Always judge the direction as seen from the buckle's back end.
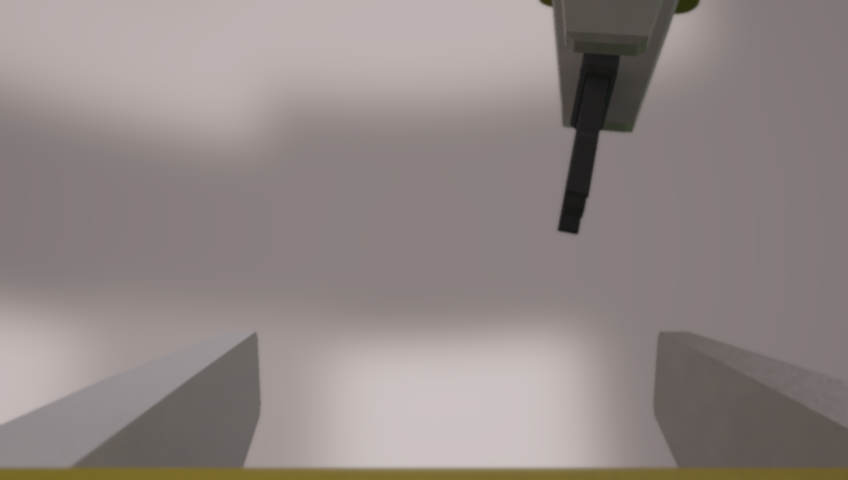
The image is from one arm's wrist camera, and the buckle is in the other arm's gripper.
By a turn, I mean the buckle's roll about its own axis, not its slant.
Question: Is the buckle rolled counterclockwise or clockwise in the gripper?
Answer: counterclockwise
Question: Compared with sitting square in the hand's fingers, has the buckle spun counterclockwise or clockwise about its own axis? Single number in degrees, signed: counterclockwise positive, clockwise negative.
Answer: 5
